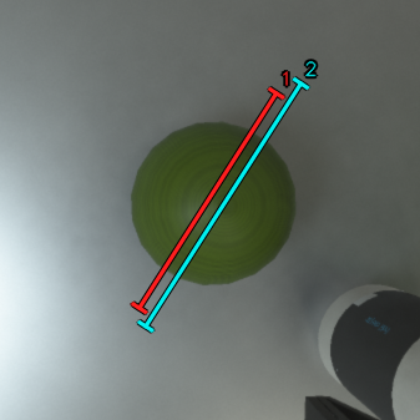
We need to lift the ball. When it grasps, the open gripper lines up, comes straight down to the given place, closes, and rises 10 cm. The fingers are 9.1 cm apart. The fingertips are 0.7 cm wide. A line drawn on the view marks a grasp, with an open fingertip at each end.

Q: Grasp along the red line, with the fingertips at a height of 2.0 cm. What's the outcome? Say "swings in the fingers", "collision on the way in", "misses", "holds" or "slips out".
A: holds
